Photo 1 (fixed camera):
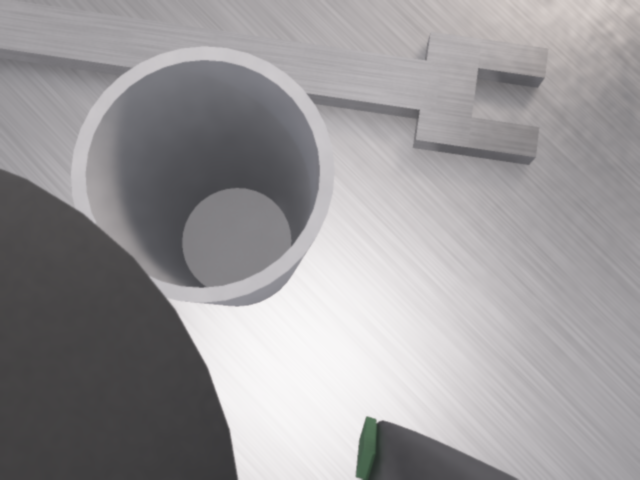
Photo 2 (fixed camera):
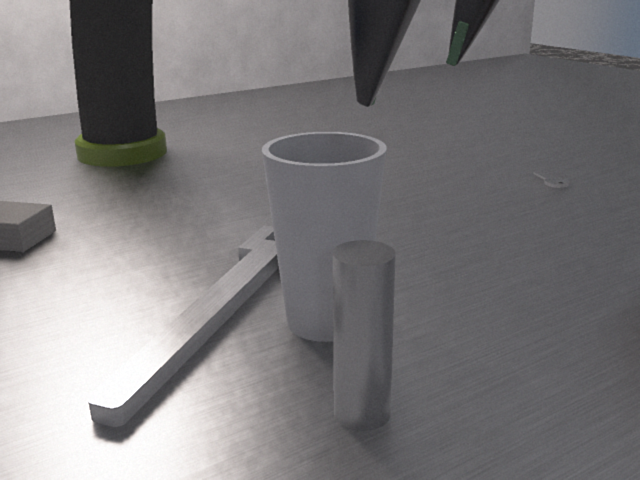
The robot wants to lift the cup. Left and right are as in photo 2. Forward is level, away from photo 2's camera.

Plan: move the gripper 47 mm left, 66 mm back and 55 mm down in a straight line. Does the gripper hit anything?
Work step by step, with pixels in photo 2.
Path of the gripper's tip: [414, 81] to [313, 251]
Height above the table: 138 mm to 82 mm
Nothing is in the way.
Answer: No.
